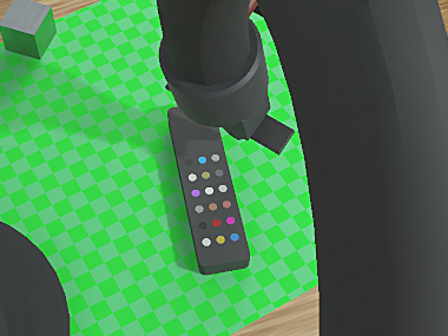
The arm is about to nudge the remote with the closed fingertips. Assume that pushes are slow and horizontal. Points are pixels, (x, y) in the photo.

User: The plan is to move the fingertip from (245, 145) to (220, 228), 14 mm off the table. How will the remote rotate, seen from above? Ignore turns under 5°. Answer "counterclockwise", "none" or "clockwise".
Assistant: clockwise
